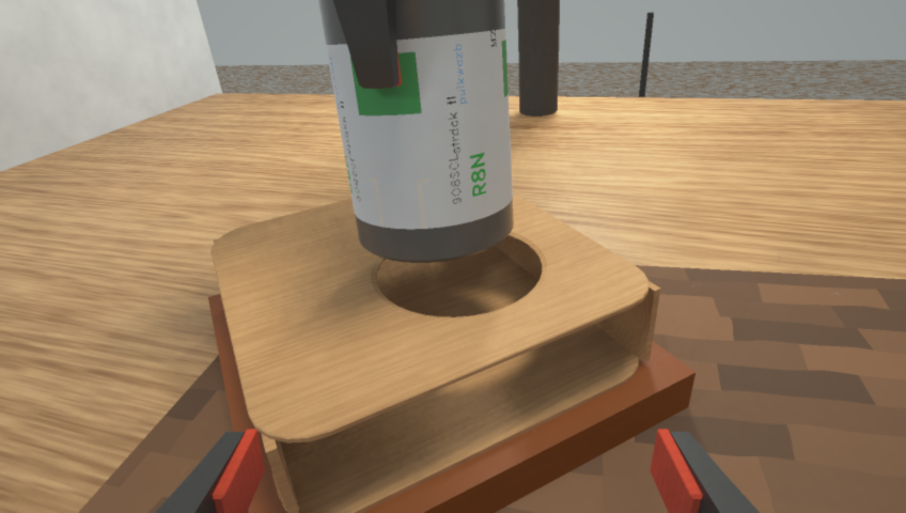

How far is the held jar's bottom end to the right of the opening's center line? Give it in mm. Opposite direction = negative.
-8
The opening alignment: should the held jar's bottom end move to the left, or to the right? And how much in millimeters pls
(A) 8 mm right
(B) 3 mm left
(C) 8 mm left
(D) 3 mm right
A
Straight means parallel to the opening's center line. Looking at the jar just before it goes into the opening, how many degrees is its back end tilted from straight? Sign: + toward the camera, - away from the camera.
-6°
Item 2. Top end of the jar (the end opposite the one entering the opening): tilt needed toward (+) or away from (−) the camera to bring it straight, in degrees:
6°
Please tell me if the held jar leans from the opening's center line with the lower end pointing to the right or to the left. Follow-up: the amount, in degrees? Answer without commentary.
Right, 1°
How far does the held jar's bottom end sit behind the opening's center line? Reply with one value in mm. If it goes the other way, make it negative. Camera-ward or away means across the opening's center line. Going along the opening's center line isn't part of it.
2
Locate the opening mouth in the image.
(458, 265)
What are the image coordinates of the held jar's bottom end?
(436, 232)
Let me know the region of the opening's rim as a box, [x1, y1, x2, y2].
[375, 227, 542, 314]
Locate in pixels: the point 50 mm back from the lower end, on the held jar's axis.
(423, 106)
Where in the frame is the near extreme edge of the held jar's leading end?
(437, 262)
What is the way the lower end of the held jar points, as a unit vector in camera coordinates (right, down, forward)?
[0.08, 0.91, 0.40]
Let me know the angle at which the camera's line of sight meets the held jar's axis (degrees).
69°
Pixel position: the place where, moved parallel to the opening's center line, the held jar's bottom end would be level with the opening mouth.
(439, 263)
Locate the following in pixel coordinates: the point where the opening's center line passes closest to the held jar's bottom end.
(456, 233)
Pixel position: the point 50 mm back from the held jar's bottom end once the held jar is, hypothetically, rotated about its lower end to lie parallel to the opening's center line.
(425, 109)
